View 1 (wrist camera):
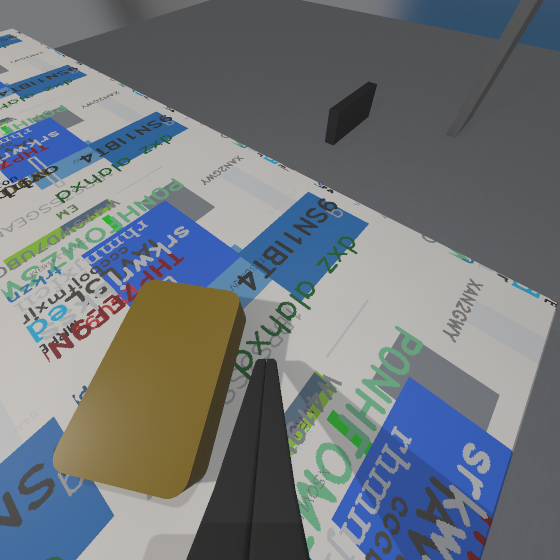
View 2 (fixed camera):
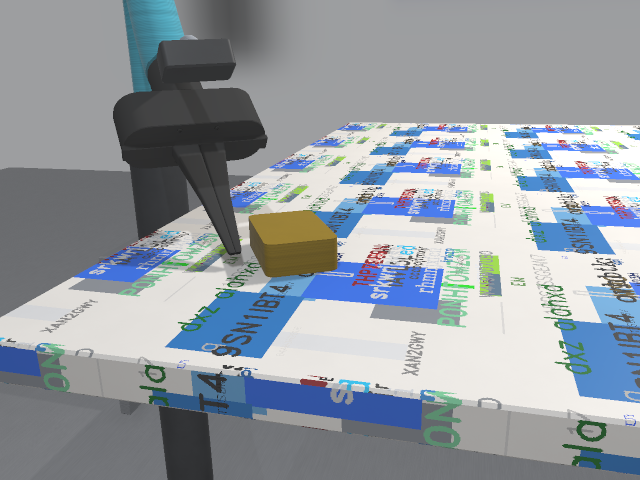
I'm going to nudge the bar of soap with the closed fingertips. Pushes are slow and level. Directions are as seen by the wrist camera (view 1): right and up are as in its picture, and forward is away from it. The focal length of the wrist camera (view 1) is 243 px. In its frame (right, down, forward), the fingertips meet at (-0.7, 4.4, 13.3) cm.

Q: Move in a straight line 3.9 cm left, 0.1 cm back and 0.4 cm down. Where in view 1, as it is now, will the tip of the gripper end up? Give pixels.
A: (193, 368)

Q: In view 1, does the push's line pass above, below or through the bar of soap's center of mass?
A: Through it

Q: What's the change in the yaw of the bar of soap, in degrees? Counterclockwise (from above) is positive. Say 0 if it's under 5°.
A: 0
